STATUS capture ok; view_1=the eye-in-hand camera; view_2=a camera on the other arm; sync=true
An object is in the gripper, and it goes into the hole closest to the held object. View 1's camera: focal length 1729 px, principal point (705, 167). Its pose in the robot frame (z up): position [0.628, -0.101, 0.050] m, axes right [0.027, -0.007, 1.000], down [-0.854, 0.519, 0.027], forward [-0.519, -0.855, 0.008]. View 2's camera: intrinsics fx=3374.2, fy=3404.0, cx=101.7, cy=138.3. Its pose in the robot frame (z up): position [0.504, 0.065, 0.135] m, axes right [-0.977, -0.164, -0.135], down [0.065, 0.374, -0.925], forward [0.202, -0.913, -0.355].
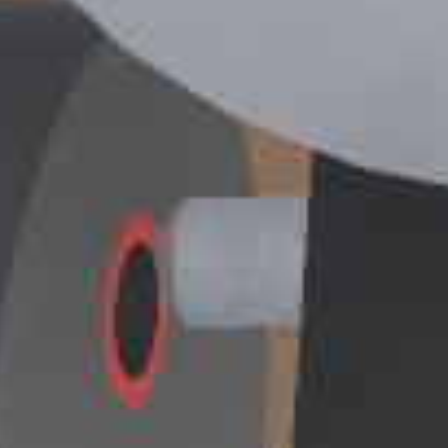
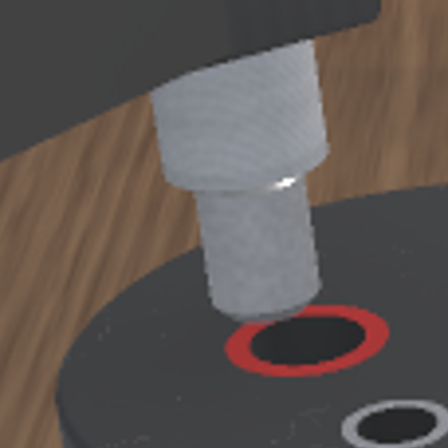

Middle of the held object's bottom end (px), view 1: (170, 263)
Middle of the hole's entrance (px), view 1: (137, 310)
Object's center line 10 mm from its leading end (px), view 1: (302, 259)
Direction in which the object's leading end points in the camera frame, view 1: [-1.00, 0.03, -0.04]
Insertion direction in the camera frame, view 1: [-1.00, -0.03, -0.01]
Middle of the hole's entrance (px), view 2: (307, 340)
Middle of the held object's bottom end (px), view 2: (268, 308)
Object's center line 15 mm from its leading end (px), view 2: (244, 151)
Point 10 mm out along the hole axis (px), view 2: (294, 237)
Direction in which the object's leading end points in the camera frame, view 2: [0.16, 0.94, 0.30]
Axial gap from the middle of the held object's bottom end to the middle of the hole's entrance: 2.6 mm
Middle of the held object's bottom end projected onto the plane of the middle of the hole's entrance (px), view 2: (271, 335)
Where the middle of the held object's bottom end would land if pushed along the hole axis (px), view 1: (136, 262)
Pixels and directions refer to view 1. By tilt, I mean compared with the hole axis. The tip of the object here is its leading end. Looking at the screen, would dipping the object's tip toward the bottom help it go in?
No
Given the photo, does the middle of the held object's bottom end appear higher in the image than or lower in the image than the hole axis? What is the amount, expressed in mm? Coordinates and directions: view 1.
Higher, 3.6 mm
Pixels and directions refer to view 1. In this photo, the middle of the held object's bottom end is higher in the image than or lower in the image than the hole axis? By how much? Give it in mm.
Higher, 3.6 mm
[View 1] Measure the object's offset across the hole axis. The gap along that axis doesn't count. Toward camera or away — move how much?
0.8 mm away from the camera.
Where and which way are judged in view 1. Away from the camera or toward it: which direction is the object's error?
Toward the camera.
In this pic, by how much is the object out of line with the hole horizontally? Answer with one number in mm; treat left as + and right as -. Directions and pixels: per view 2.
+3.1 mm
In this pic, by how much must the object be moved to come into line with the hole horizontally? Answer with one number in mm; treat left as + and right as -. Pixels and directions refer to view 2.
-3.1 mm
